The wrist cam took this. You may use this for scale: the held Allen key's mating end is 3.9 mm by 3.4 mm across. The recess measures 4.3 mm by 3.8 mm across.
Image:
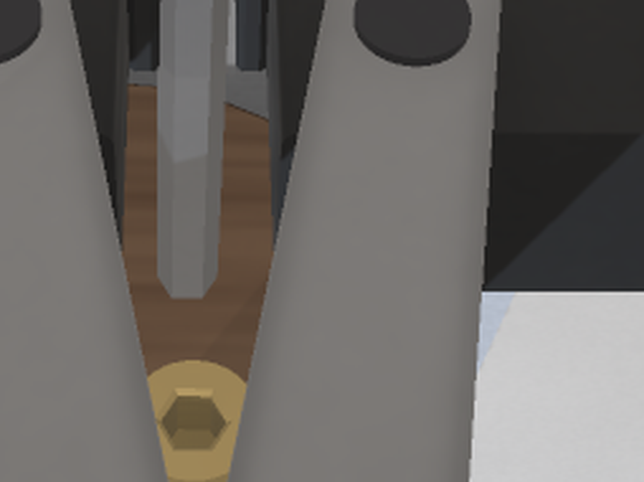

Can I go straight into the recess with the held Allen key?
Not yet. Shift the held Allen key 5.7 mm to the near side. Then push it straight in.
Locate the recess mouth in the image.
(193, 419)
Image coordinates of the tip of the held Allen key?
(187, 277)
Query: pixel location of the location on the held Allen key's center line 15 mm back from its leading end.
(190, 134)
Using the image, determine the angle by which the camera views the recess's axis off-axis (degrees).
30
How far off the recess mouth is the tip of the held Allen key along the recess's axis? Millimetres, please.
7.7 mm
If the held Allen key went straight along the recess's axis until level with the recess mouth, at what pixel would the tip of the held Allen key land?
(186, 342)
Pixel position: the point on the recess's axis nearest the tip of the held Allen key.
(194, 355)
